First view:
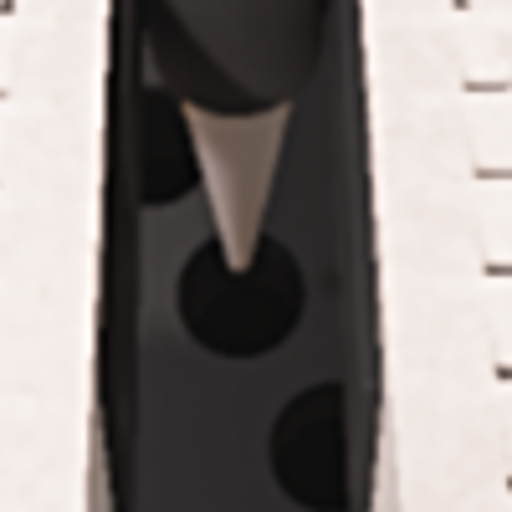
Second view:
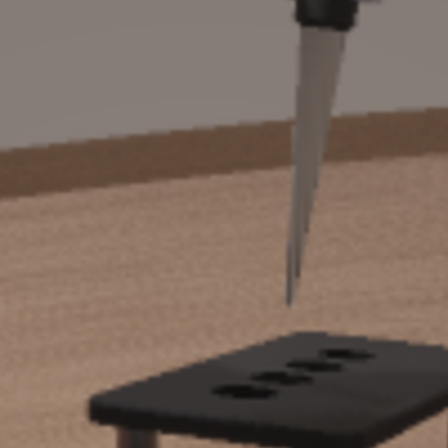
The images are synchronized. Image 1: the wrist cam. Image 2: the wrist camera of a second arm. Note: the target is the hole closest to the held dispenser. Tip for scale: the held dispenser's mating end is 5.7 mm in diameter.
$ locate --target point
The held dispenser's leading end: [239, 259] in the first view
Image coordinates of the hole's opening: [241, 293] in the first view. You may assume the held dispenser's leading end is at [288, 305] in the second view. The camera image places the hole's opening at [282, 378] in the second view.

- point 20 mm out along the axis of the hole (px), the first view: [227, 225]
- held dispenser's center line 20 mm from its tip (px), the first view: [238, 148]
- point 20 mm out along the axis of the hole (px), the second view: [289, 217]
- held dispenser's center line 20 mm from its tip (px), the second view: [309, 144]
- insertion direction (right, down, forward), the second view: [-0.03, 0.95, 0.30]
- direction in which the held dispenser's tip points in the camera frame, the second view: [-0.12, 0.95, 0.29]
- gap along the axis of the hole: 9 mm
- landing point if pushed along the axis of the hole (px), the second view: [285, 378]
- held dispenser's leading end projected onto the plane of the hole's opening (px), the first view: [245, 288]

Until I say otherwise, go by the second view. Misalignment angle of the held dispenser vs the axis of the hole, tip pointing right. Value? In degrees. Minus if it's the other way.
-5

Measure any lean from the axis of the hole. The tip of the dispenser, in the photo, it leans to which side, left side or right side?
left
